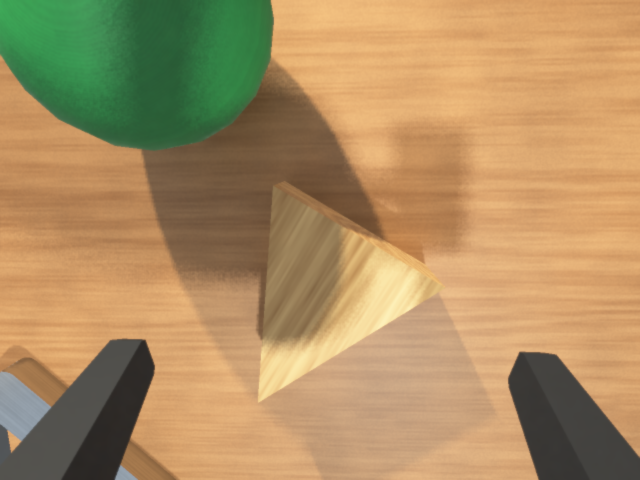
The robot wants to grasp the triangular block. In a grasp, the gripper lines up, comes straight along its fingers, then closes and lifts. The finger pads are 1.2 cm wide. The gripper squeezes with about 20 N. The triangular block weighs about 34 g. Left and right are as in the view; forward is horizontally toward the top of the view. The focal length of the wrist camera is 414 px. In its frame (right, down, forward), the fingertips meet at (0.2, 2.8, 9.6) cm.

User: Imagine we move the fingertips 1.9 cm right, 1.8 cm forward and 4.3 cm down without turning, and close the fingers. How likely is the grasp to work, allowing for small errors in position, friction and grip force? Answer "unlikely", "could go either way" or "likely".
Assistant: could go either way
